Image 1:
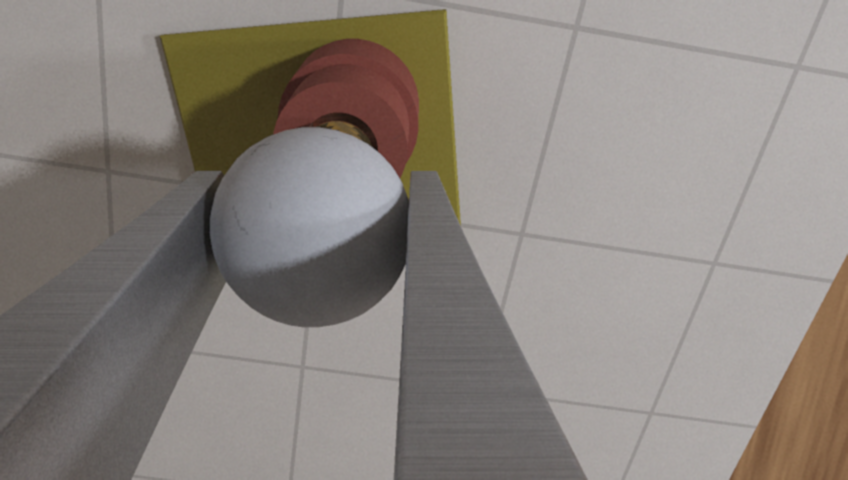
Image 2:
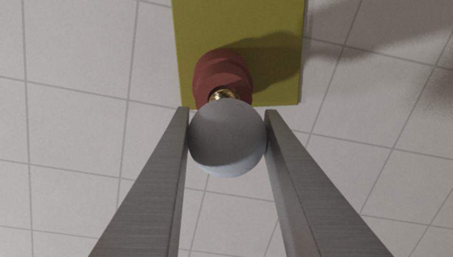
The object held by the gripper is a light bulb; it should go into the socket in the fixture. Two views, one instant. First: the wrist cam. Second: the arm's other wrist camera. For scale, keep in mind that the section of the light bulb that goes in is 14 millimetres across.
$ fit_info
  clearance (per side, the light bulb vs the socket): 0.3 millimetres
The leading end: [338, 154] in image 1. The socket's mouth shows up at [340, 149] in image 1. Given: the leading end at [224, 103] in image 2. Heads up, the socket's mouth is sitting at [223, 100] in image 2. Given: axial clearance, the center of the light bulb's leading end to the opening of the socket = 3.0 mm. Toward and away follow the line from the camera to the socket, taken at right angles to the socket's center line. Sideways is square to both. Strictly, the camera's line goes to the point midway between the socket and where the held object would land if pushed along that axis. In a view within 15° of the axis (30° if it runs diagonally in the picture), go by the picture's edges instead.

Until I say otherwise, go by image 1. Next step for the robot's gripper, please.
It's lined up and straight, so slide it straight in.
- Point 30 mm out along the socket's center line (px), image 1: [318, 215]
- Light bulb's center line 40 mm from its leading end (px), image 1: [304, 256]
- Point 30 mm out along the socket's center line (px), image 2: [226, 132]
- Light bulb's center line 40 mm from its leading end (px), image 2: [228, 150]
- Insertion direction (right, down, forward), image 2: [-0.04, -0.47, 0.88]
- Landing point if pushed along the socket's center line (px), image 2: [223, 100]
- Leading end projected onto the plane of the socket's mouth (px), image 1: [340, 149]
